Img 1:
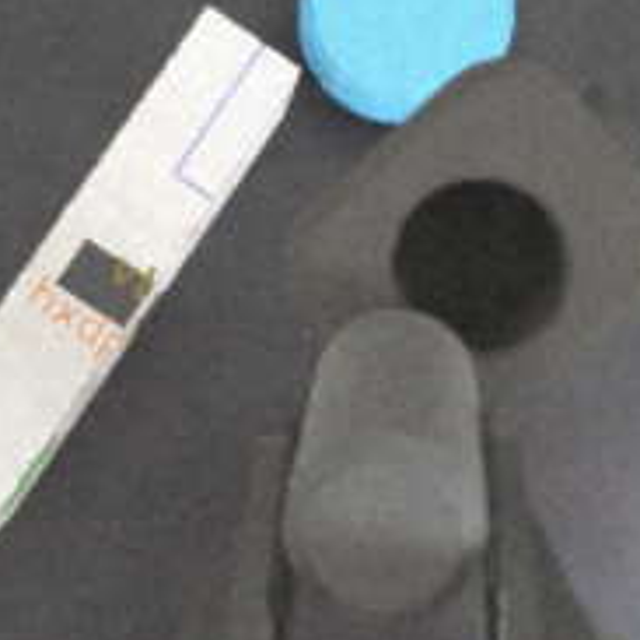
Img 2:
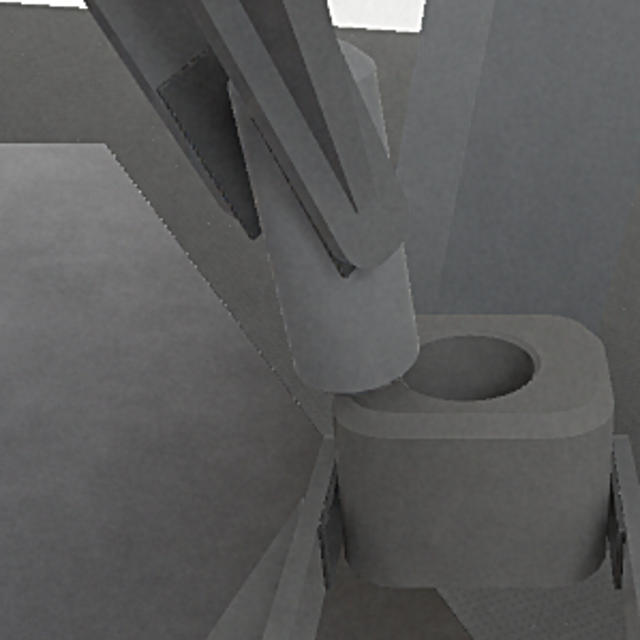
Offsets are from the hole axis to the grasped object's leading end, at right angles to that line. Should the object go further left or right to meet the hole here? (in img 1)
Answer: right
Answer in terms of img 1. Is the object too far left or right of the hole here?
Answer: left
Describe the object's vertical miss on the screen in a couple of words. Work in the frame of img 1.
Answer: Too far down
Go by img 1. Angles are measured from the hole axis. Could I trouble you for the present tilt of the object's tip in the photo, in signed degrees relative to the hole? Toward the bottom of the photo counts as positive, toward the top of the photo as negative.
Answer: -7°
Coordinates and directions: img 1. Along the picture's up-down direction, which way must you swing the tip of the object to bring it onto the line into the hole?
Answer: Downward
